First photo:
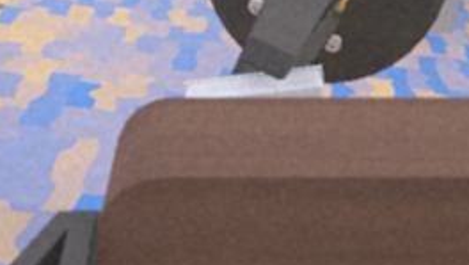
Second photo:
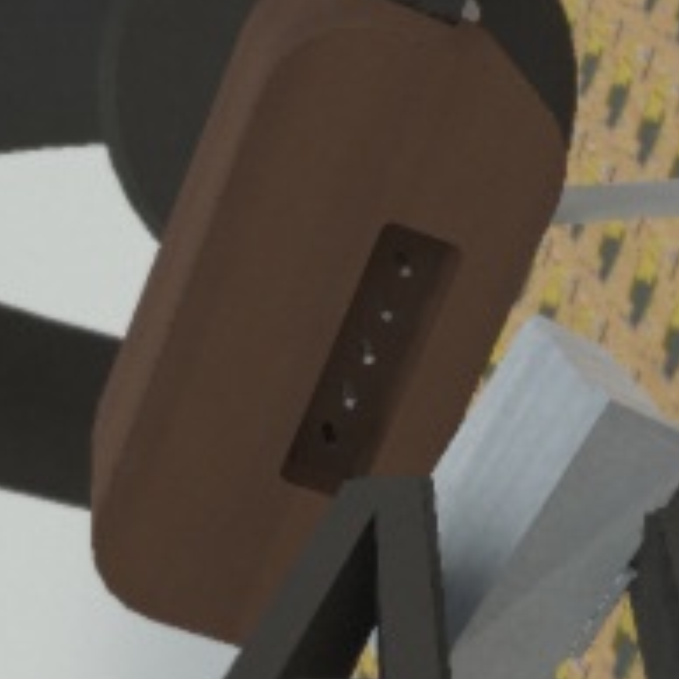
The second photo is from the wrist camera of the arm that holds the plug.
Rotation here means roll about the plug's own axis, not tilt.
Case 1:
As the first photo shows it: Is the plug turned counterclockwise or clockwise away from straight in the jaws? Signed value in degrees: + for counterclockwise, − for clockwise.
31

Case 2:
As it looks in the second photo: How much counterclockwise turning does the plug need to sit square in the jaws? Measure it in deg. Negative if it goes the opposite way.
31

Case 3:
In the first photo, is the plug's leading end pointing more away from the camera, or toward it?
Toward

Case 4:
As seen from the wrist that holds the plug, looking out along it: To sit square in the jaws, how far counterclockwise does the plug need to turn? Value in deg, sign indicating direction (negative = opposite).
31

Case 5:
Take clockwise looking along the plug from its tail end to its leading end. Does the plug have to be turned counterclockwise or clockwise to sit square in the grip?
Counterclockwise
